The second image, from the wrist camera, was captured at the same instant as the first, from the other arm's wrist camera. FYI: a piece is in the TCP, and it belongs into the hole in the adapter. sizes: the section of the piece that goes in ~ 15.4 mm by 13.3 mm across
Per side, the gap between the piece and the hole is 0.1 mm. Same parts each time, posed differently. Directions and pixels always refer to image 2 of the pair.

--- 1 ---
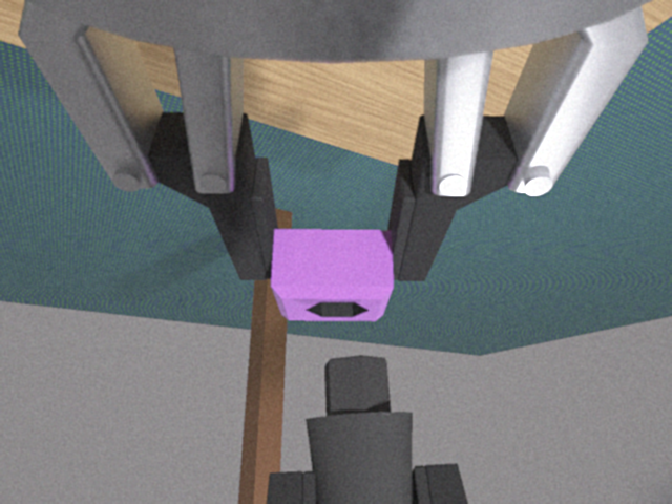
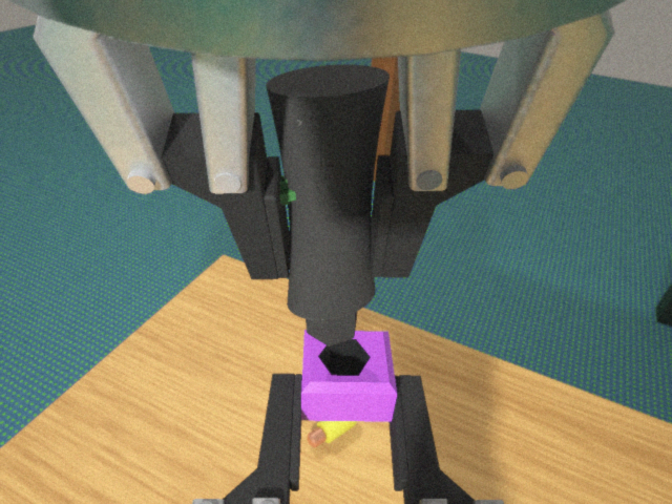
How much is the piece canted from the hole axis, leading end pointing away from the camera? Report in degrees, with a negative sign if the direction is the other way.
0

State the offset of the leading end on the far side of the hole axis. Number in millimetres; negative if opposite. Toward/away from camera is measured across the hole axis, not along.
+0.7

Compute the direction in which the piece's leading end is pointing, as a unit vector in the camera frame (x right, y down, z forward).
[0.00, 0.78, 0.63]

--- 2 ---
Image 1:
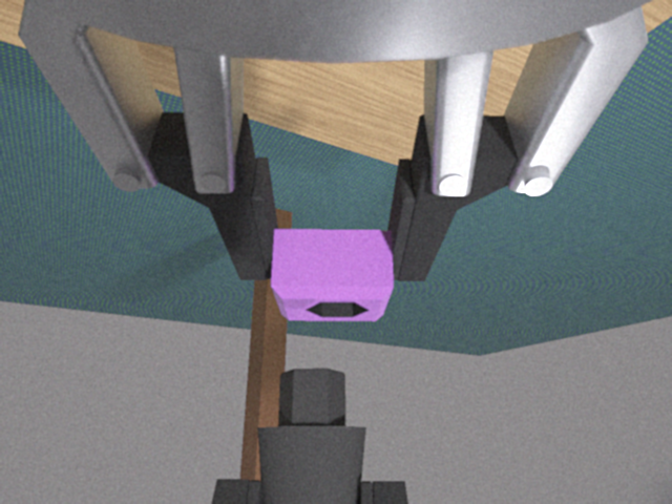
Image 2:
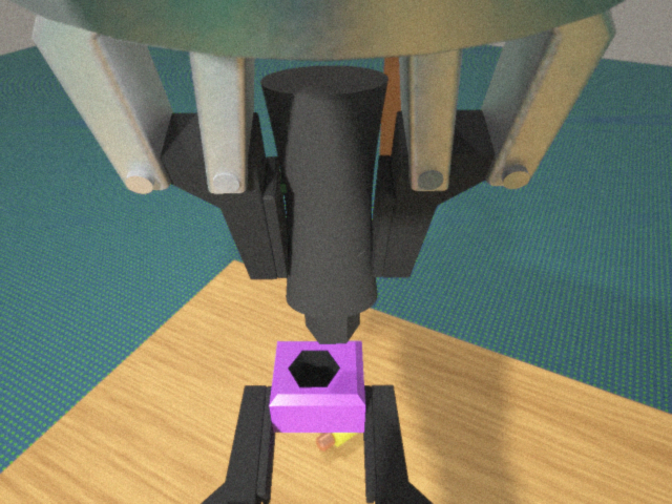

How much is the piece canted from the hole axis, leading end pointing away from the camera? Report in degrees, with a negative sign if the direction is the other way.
0

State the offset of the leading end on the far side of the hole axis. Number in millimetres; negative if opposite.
+3.0

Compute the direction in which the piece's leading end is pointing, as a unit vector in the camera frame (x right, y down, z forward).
[0.02, 0.78, 0.62]

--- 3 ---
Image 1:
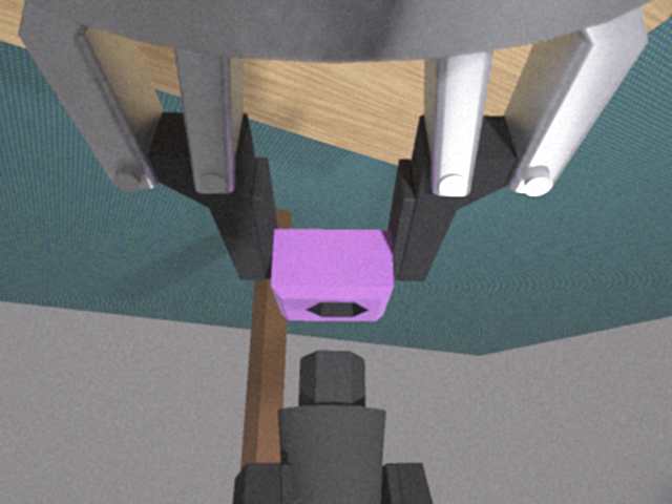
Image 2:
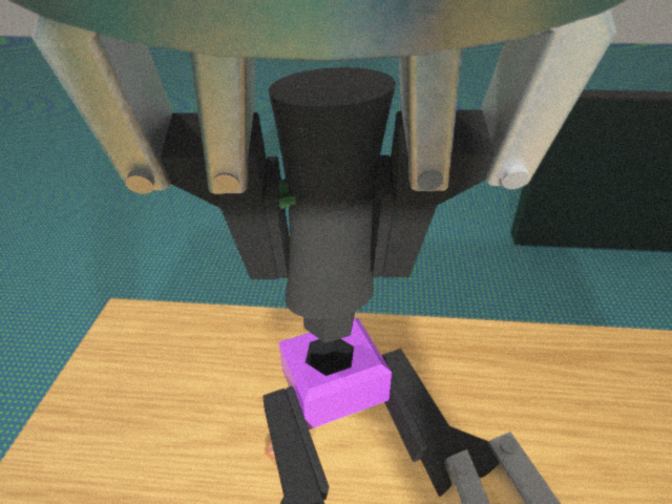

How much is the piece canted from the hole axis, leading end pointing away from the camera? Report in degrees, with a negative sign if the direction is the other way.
+4

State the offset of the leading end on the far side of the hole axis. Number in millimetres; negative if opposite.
+2.7

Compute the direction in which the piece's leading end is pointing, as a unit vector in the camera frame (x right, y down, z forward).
[-0.02, 0.74, 0.67]

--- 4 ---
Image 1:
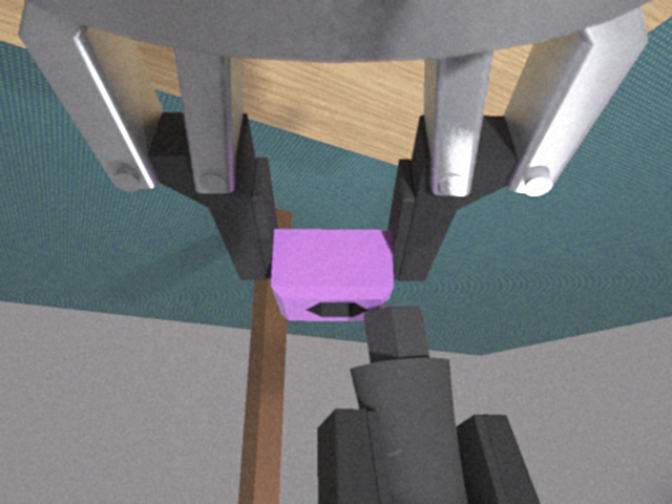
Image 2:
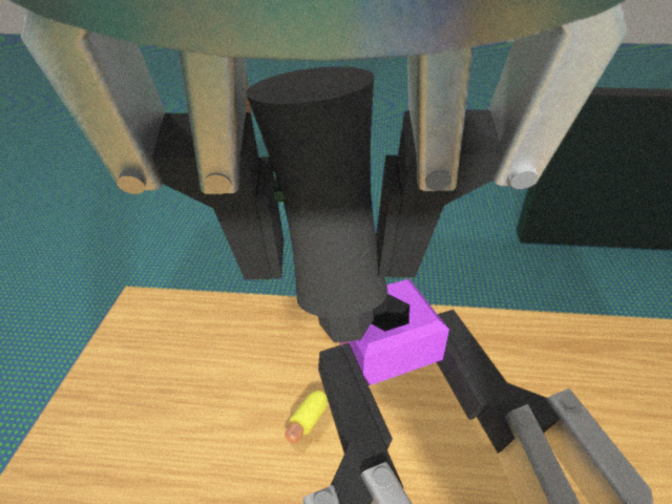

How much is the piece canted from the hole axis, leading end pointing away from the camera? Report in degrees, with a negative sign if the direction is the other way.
+3

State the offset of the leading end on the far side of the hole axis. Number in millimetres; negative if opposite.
-6.7

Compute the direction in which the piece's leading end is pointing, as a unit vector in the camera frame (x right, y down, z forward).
[0.12, 0.75, 0.65]

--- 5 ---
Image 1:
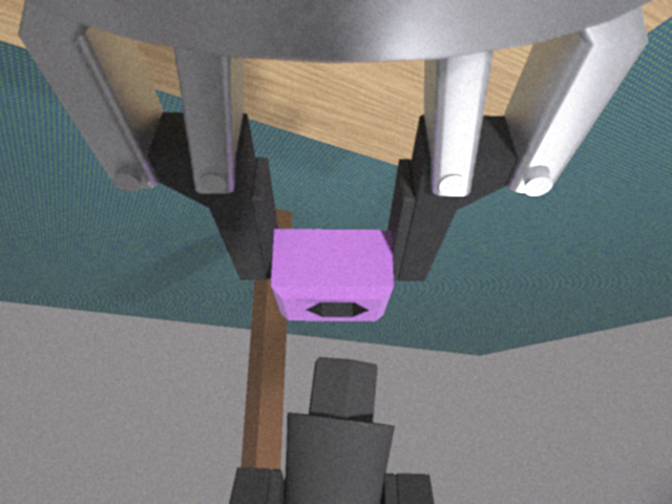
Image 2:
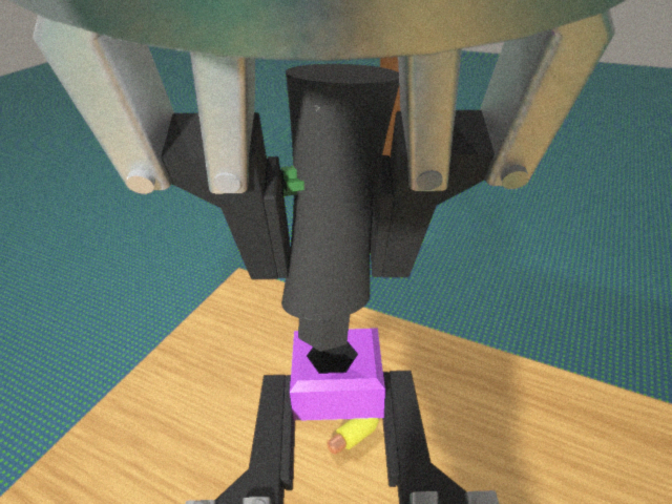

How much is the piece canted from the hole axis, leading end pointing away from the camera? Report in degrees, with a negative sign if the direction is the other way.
-4

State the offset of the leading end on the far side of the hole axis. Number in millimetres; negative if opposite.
-2.7

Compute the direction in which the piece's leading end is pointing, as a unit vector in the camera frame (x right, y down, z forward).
[-0.08, 0.84, 0.54]
